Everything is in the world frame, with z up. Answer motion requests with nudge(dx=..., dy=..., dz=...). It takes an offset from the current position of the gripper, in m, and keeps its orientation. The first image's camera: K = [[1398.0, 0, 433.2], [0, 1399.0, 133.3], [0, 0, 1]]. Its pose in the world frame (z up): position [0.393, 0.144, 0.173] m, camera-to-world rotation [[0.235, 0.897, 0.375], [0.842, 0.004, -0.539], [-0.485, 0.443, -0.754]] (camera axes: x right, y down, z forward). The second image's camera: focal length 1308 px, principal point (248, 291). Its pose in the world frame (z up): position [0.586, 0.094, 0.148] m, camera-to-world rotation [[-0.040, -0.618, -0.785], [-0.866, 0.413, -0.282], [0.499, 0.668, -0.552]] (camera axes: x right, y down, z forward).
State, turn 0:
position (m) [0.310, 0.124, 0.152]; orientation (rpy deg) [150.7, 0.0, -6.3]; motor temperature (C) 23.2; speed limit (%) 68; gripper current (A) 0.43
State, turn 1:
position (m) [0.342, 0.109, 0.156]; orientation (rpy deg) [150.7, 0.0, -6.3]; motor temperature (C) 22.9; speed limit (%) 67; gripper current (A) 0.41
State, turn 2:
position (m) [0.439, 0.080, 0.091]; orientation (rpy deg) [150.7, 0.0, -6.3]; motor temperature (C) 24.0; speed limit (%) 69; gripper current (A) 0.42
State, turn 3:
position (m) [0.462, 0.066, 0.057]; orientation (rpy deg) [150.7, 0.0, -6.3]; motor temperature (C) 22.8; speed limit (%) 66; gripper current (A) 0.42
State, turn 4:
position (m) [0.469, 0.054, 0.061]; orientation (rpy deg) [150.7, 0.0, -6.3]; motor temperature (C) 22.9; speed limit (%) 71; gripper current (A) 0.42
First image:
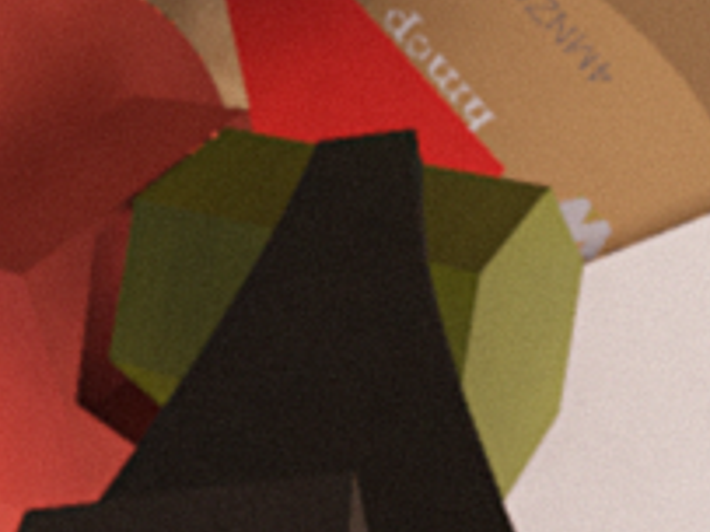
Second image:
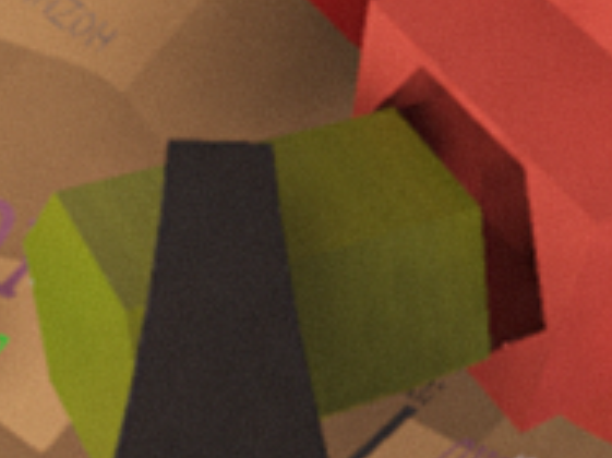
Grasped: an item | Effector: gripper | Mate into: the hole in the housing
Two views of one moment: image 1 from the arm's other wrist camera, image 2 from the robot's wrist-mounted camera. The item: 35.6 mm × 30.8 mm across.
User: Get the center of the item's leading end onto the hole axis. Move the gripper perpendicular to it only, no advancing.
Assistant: nudge(dx=0.005, dy=-0.001, dz=0.002)
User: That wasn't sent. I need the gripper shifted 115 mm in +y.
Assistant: nudge(dx=0.000, dy=0.115, dz=0.000)
